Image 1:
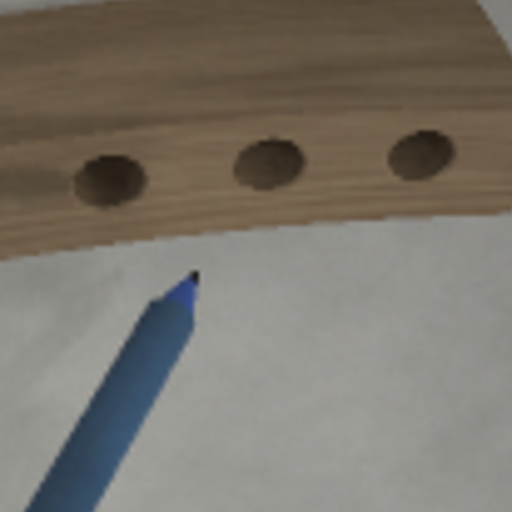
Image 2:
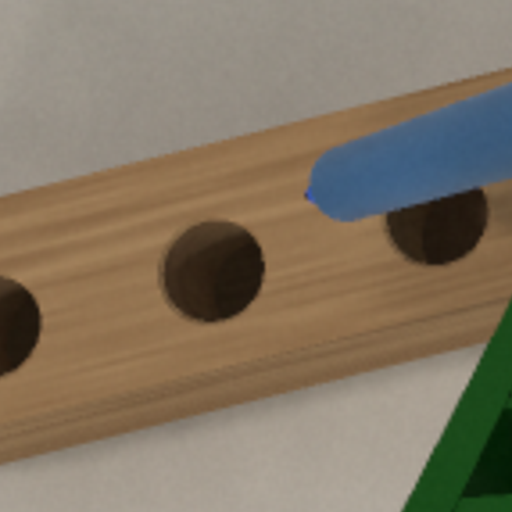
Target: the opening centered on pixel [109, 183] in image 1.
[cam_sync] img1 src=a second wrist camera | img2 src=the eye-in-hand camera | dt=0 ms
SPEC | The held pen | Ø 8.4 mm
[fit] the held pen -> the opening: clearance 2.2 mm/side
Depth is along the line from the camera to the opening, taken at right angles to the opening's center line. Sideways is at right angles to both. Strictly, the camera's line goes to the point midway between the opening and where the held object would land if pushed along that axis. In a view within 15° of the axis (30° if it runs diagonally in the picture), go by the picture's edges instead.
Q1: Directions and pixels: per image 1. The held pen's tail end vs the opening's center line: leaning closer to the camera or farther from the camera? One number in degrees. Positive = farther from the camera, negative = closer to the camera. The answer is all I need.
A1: -18
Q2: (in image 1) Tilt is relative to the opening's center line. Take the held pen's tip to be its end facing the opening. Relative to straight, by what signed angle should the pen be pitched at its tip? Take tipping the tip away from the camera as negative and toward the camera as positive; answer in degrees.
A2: +18°
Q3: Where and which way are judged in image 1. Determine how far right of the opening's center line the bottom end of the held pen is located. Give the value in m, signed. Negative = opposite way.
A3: +0.010
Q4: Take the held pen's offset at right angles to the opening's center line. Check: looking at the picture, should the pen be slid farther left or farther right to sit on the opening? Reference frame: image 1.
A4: Farther left
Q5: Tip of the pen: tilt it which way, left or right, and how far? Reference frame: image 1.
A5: 29° to the left
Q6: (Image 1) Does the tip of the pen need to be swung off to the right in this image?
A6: No.
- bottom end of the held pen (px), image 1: (196, 272)
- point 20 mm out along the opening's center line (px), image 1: (133, 266)
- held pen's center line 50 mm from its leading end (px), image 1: (80, 475)
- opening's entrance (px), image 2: (436, 213)
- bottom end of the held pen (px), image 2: (308, 195)
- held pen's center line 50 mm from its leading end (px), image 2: (478, 141)
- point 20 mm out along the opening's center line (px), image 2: (399, 187)
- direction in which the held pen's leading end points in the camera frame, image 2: [-0.51, 0.16, 0.85]
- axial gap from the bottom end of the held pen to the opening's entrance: 0.022 m
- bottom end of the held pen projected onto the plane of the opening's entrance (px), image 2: (354, 223)
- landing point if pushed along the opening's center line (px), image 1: (166, 182)
